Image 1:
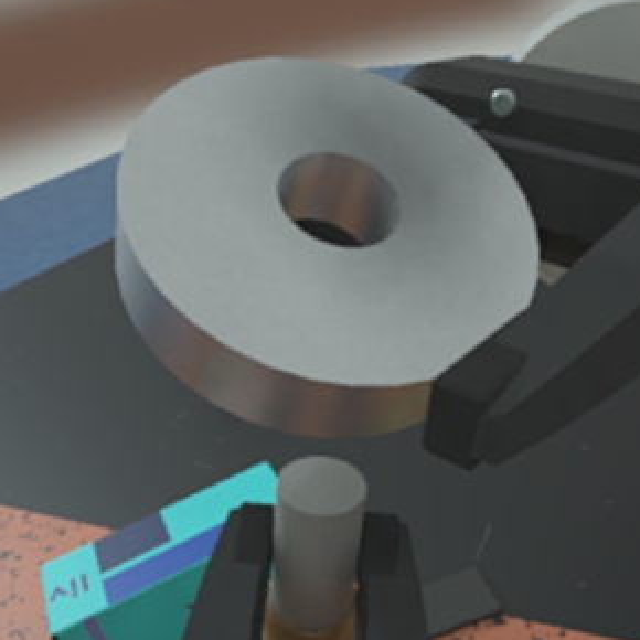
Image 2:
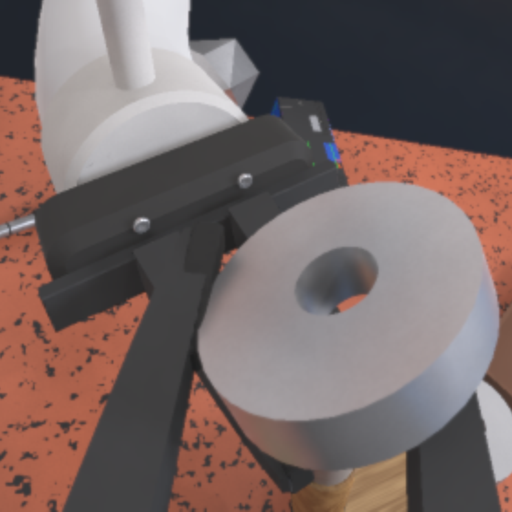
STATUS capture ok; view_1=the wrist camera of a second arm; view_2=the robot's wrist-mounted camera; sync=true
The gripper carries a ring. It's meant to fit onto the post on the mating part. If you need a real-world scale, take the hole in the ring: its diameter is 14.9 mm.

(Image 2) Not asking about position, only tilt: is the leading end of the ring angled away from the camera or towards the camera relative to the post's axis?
towards
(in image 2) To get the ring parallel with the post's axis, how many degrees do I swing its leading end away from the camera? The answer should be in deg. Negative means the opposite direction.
+12
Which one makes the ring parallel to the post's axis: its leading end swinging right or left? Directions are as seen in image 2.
left
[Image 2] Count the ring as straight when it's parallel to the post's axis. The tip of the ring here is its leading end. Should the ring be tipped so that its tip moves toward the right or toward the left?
Its tip should move toward the left.
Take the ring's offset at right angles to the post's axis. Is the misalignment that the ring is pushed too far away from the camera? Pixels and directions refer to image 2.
Yes
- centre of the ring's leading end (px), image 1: [317, 262]
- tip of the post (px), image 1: [321, 484]
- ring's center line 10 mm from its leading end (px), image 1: [335, 210]
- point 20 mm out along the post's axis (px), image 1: [331, 373]
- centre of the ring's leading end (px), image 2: [358, 327]
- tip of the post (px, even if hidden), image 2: [335, 419]
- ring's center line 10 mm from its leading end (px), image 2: [340, 288]
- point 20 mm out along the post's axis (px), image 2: [342, 384]
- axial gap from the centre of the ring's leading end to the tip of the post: 37.6 mm
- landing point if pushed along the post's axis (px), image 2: [342, 403]
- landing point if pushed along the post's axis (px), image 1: [300, 491]
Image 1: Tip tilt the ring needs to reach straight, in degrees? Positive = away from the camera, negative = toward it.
-27°
